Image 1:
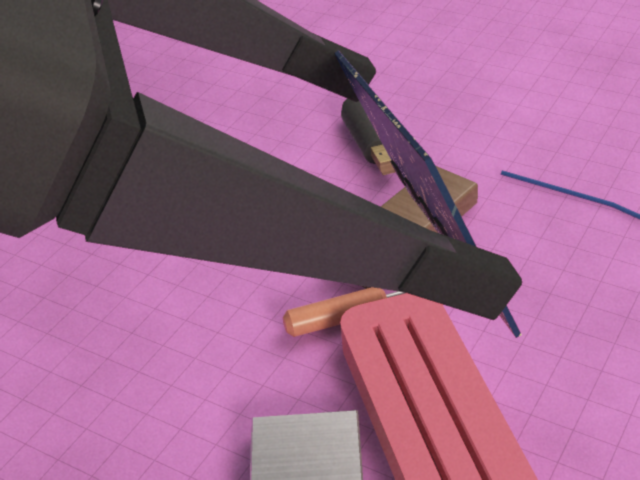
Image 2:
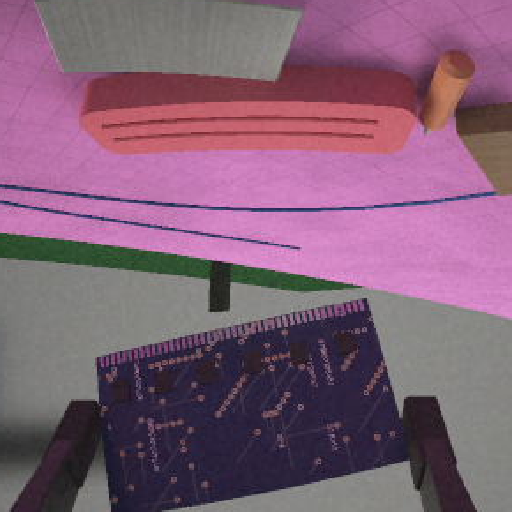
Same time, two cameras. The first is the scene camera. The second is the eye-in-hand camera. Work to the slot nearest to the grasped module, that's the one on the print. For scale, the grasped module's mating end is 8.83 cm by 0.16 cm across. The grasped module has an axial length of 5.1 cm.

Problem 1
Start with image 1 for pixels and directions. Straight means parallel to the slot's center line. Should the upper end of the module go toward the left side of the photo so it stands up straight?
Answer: No
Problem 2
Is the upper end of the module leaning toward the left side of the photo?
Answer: Yes
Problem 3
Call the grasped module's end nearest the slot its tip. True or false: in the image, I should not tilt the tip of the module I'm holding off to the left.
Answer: False
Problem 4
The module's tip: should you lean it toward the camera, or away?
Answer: away
